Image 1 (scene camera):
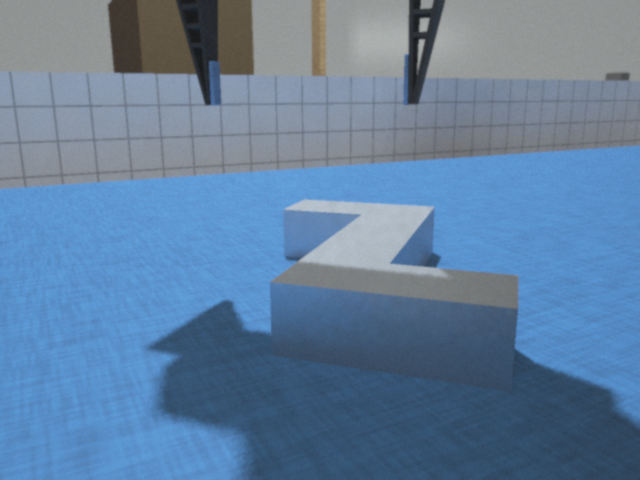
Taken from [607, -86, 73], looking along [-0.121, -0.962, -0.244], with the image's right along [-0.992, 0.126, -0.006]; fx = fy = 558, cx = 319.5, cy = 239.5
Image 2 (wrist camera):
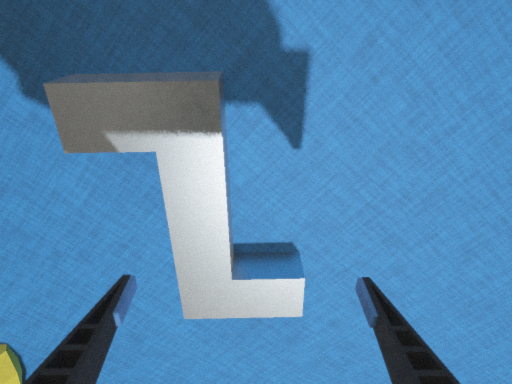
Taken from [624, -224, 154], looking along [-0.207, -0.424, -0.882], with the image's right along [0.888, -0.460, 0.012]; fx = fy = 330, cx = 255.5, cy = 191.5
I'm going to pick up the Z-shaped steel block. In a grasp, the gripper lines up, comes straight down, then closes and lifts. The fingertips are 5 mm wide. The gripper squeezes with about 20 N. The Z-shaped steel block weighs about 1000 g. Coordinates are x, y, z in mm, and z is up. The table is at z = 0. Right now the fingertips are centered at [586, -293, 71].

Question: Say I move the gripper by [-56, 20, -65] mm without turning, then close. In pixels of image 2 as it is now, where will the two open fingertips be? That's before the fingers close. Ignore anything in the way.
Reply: [61, 203] and [204, 205]

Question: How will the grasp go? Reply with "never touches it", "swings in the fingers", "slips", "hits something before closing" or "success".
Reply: hits something before closing

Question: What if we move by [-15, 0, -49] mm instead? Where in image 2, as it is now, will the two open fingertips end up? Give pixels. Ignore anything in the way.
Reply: [142, 218] and [296, 220]

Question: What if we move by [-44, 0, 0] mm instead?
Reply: [36, 324] and [241, 325]

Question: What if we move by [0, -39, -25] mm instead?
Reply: [207, 299] and [369, 301]

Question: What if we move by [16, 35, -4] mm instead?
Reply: [110, 171] and [364, 176]

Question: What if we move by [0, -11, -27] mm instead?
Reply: [172, 251] and [346, 253]

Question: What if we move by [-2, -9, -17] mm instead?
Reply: [159, 267] and [346, 269]

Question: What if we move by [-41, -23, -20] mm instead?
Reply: [108, 315] and [273, 317]

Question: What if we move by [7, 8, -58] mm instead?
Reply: [174, 176] and [329, 179]
